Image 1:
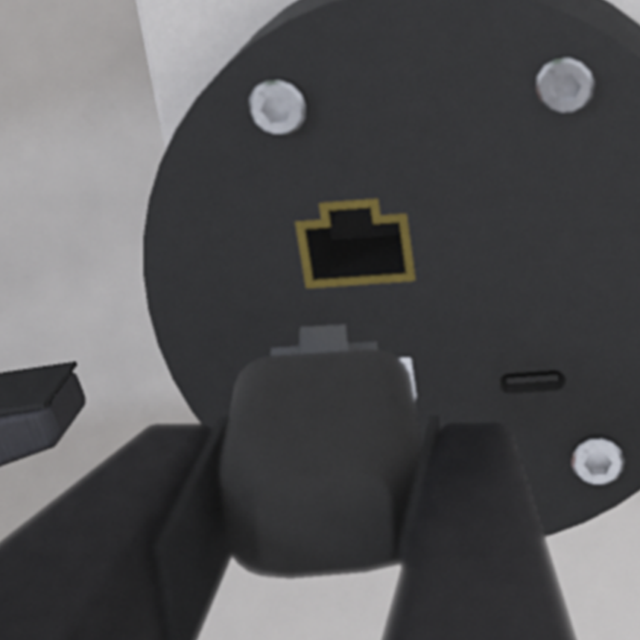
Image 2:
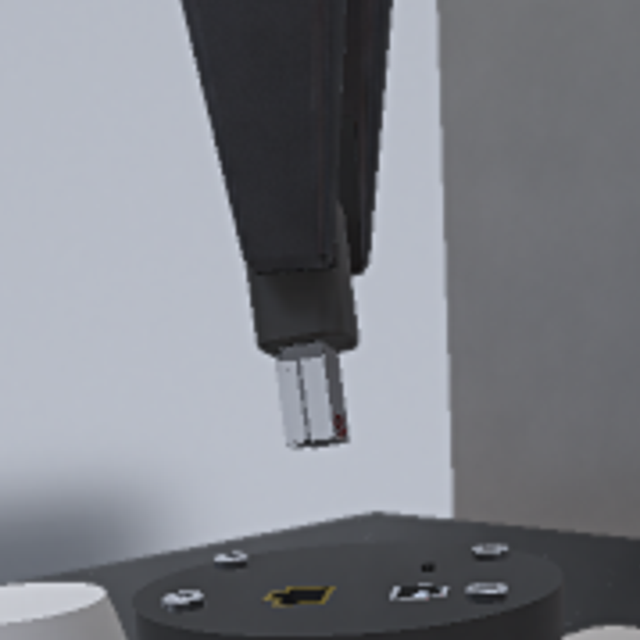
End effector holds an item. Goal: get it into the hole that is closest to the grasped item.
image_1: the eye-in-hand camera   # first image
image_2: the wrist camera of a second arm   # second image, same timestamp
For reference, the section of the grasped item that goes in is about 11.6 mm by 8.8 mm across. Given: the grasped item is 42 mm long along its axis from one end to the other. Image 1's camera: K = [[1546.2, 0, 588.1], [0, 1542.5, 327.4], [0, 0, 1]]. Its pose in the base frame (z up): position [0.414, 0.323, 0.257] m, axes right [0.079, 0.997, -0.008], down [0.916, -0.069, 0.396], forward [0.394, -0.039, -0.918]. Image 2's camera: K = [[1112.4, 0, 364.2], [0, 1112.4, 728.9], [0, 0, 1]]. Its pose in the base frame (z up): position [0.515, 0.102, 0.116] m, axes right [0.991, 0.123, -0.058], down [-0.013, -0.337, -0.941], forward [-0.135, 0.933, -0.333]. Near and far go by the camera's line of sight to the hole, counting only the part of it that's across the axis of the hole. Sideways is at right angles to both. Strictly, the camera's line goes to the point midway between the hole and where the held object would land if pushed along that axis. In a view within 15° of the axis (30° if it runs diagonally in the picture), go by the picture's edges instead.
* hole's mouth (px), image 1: [355, 251]
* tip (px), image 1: [326, 372]
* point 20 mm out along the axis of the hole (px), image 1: [330, 312]
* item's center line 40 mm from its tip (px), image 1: [324, 515]
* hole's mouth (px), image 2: [304, 595]
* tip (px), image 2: [322, 443]
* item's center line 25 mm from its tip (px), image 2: [301, 284]
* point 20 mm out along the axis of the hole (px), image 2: [295, 477]
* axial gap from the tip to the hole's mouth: 25 mm
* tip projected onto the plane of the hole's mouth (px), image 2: [333, 595]
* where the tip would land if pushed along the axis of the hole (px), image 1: [359, 288]

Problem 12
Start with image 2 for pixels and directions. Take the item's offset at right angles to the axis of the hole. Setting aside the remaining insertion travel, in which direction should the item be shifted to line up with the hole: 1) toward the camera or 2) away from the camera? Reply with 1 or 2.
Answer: 2

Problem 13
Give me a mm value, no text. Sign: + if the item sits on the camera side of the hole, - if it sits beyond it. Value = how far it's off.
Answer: 1

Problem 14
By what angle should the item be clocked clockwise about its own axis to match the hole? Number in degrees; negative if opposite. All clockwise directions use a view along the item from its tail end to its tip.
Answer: -4

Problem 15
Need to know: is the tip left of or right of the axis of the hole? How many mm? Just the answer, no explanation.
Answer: right, 5 mm

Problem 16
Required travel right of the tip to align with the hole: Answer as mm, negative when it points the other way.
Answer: -5

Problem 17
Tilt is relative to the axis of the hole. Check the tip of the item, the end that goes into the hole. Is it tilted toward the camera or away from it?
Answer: Toward the camera

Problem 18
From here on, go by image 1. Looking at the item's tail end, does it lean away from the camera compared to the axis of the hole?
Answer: no

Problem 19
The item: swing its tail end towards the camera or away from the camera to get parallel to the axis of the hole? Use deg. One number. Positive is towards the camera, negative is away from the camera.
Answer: -10
